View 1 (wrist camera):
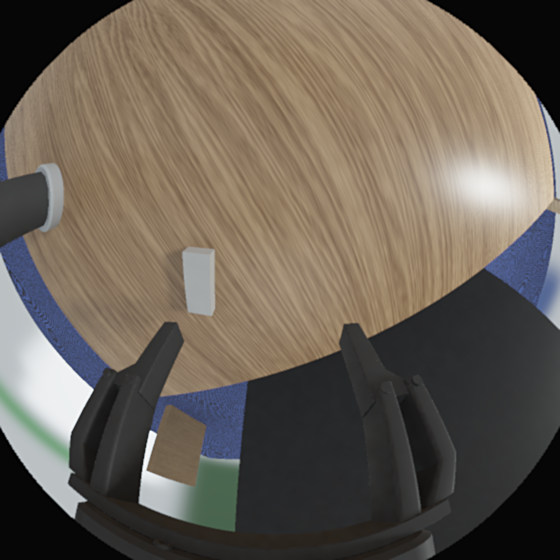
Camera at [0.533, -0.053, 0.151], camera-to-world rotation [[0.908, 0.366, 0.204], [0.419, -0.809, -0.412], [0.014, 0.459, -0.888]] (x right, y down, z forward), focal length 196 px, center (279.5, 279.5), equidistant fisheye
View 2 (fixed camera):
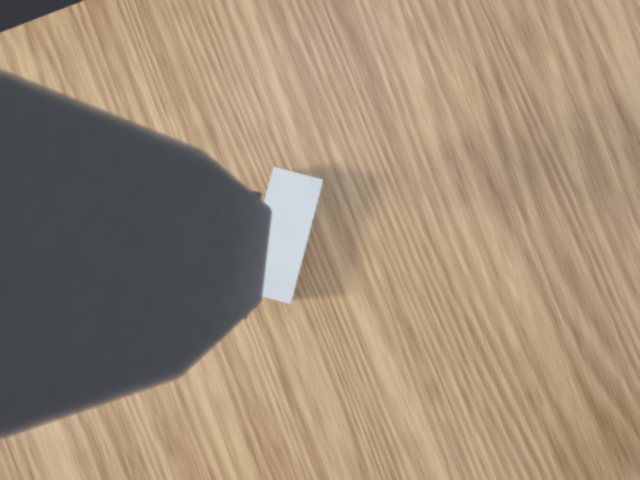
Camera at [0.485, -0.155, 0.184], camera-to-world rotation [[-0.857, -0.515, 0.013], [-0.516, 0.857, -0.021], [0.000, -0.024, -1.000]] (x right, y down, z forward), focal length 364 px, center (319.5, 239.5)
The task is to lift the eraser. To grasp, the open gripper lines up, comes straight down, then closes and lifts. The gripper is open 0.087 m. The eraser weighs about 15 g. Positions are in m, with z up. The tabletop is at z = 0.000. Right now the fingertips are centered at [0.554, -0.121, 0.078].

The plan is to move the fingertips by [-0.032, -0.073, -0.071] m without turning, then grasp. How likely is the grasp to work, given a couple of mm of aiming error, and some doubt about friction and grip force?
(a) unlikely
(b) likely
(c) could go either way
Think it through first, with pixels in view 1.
Open fingertips: [170, 320] and [250, 324]
Their height above the table: 0.007 m
Way in: clear.
Between the pads: nothing. They close 0.007 m to the side of it.
Answer: a

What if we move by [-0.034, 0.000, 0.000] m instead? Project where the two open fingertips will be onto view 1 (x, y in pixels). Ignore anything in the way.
[131, 309] and [283, 314]

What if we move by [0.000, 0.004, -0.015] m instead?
[190, 311] and [338, 312]

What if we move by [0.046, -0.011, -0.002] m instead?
[252, 367] and [382, 358]

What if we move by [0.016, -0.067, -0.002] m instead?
[194, 390] and [304, 396]
